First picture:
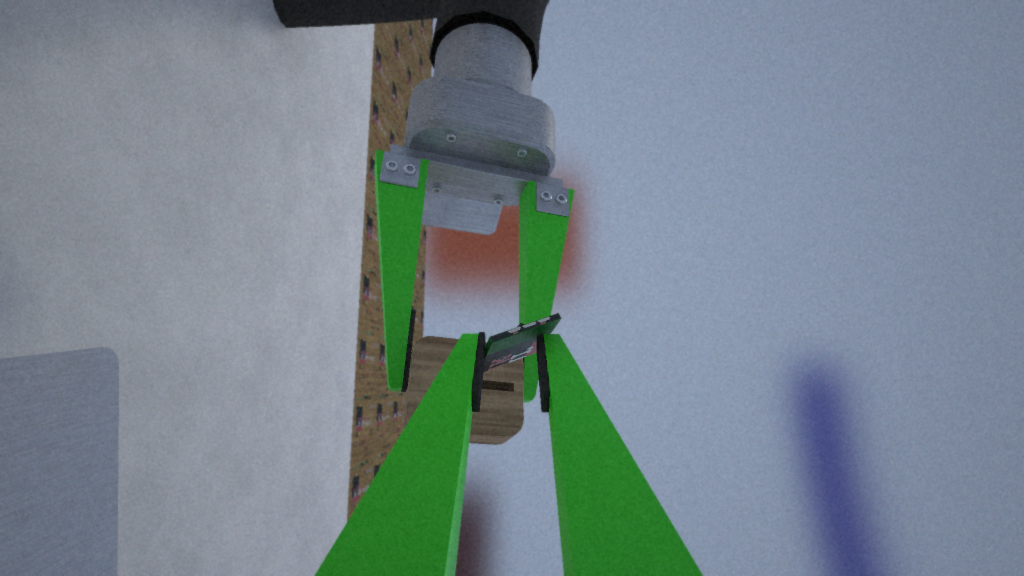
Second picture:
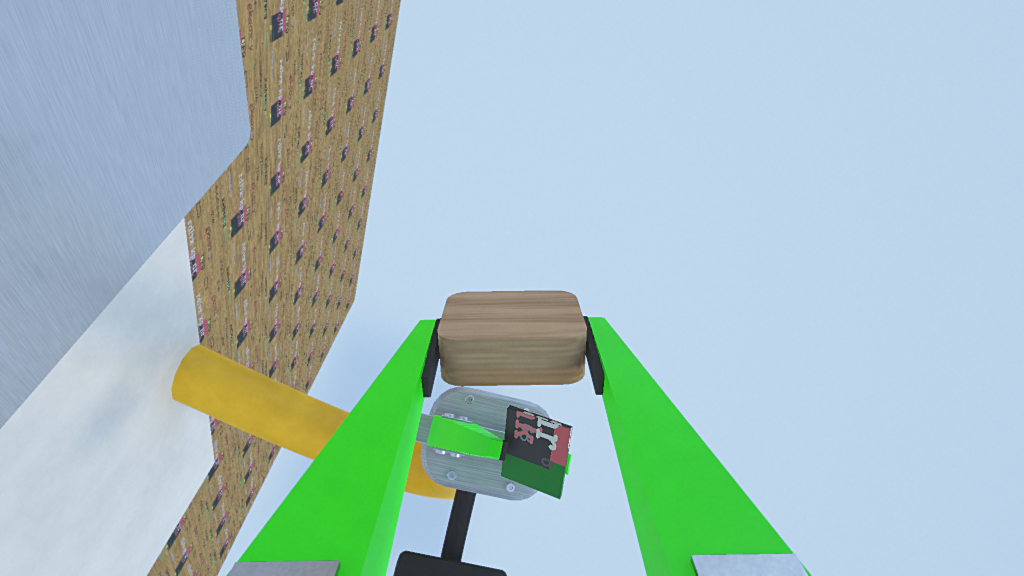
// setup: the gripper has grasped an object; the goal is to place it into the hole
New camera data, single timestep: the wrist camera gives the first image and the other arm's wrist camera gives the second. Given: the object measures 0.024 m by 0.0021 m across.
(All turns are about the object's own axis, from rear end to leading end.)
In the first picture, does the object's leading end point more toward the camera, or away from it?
Away
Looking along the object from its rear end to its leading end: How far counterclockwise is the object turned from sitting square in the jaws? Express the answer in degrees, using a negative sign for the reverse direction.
24
